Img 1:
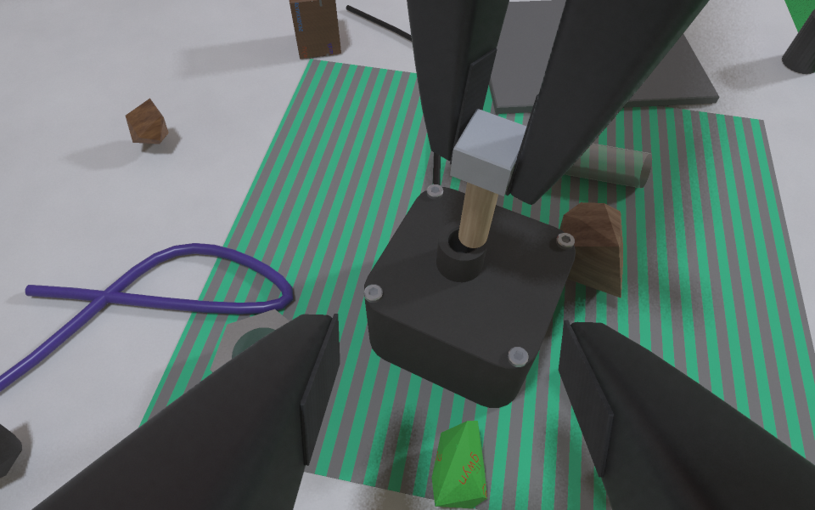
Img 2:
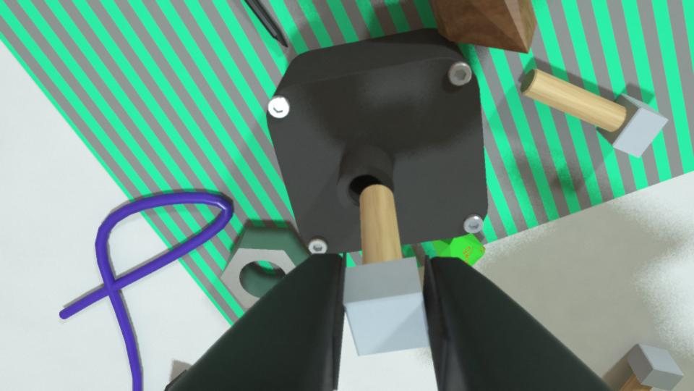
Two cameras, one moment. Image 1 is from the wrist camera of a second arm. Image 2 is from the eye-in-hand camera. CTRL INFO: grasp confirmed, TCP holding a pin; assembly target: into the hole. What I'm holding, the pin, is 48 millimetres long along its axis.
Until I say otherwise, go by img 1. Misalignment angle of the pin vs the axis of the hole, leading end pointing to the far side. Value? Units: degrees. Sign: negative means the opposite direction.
4

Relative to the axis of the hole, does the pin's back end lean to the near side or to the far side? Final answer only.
Near side

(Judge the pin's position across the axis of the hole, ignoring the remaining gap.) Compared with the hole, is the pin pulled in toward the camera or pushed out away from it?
Pulled in

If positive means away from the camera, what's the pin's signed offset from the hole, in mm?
-1 mm

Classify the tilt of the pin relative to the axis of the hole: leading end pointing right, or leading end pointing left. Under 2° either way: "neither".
neither

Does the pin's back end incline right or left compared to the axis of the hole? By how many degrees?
Right, 1°

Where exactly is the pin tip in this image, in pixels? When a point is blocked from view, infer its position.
(472, 236)

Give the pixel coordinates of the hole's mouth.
(463, 239)

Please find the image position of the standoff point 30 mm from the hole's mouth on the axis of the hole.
(471, 181)

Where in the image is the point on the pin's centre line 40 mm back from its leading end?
(489, 158)

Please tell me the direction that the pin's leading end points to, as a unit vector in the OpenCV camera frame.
[-0.01, 0.50, 0.87]

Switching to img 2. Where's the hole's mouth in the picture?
(365, 191)

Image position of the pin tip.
(376, 198)

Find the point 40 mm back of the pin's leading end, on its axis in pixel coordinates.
(385, 297)

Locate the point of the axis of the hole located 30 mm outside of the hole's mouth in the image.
(364, 252)

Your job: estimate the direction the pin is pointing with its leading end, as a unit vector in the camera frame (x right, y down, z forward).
[0.00, -0.54, 0.84]

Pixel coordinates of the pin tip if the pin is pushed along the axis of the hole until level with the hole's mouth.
(376, 190)

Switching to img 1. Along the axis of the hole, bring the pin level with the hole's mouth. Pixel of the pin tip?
(471, 244)
